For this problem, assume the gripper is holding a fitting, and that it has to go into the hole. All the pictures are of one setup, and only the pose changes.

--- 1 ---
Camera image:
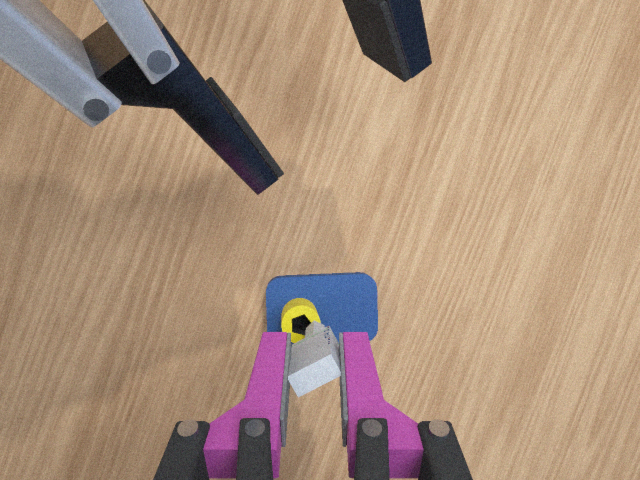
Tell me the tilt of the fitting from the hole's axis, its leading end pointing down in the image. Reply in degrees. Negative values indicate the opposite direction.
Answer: -4
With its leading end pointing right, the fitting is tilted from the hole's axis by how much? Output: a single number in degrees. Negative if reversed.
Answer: 5
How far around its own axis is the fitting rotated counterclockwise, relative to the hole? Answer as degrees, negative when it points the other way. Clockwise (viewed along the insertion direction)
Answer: 26
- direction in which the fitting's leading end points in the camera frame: [0.00, -0.12, 0.99]

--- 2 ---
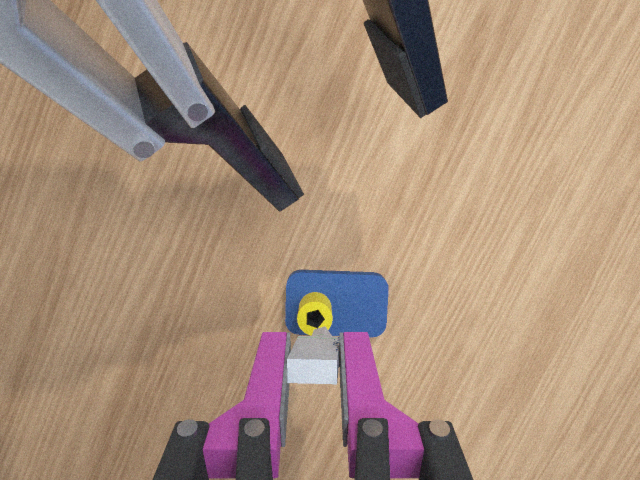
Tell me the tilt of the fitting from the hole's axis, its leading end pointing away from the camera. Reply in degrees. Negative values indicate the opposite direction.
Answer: 6
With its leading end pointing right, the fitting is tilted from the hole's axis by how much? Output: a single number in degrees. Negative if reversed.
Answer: 4
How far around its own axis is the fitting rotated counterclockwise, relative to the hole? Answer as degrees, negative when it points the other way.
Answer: 2
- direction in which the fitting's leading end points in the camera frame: [0.07, -0.04, 1.00]

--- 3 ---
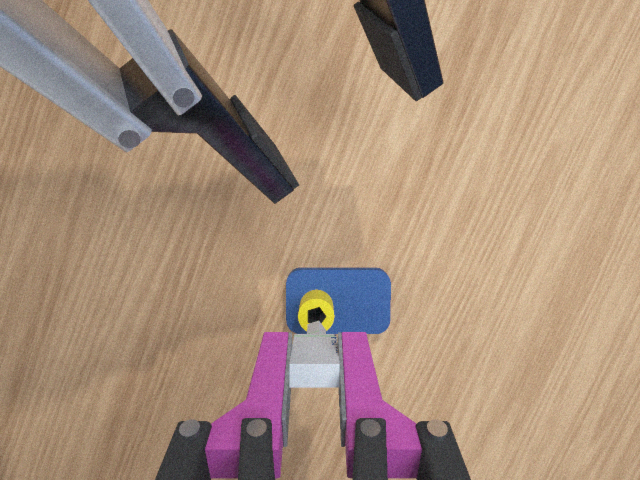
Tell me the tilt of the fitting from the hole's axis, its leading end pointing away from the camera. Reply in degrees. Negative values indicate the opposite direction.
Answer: 0
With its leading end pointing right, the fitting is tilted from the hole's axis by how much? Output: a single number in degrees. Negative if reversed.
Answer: 0
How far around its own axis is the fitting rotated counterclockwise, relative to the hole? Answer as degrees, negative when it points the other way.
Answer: 0
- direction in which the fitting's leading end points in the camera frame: [0.00, -0.12, 0.99]

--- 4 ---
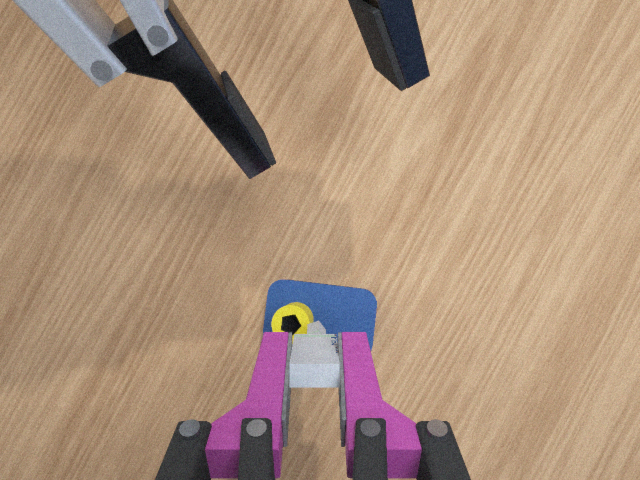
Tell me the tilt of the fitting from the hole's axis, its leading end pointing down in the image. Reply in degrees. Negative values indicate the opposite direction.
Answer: -10
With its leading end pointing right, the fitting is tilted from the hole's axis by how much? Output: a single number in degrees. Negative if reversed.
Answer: -5
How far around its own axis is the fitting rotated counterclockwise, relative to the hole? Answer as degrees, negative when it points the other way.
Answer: 6
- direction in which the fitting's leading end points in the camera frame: [0.00, -0.12, 0.99]

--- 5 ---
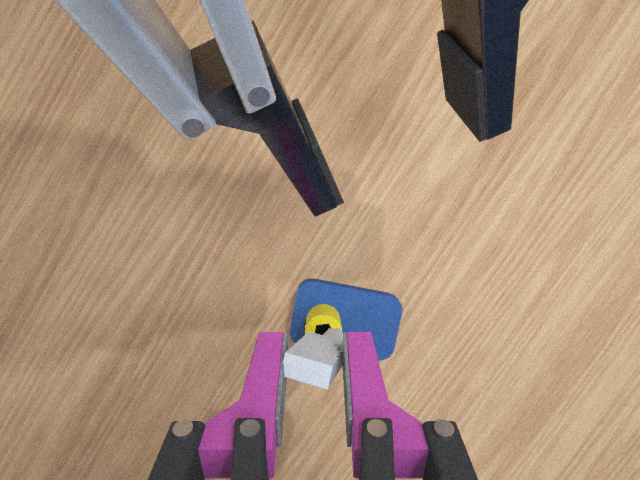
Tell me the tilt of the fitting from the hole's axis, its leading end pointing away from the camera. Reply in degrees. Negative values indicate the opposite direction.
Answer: 6
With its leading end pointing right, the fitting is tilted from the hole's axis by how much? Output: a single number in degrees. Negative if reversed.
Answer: 13
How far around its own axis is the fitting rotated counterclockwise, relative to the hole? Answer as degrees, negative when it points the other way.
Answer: 0
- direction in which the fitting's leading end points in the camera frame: [0.23, -0.03, 0.97]

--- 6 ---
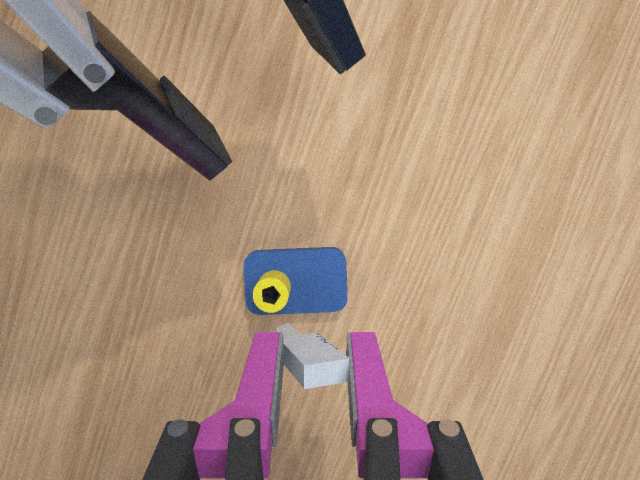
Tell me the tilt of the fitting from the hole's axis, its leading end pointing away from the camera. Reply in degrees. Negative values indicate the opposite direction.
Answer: 8
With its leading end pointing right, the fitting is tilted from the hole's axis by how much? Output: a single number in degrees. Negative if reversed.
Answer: -20
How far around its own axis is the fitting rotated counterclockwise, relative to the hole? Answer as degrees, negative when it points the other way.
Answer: -2
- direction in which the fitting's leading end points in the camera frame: [-0.36, -0.10, 0.93]

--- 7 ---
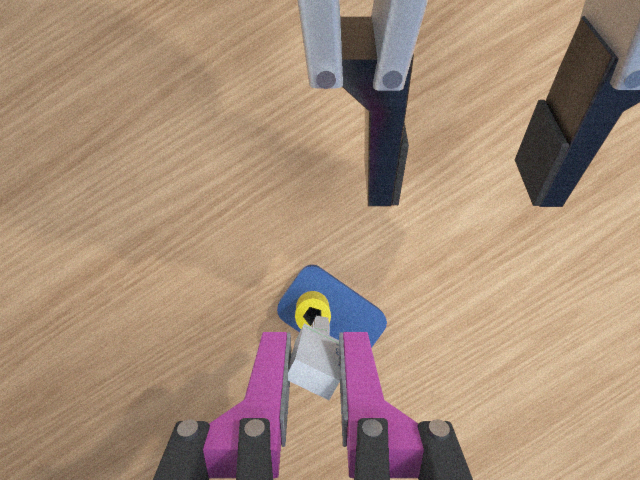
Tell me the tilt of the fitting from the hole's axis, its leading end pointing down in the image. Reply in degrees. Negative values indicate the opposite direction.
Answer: -7
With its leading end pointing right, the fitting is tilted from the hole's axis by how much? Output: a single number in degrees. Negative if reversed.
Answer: 5
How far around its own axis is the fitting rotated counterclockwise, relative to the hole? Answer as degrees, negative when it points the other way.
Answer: 9
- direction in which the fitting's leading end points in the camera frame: [0.06, -0.20, 0.98]

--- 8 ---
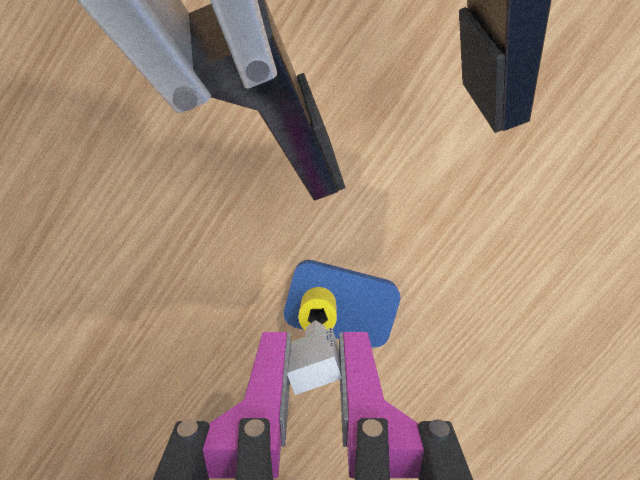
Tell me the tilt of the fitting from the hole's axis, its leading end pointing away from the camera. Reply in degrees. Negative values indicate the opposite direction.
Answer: 4
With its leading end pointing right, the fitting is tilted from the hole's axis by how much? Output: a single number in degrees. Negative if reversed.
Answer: -1
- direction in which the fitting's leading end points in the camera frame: [0.00, -0.12, 0.99]
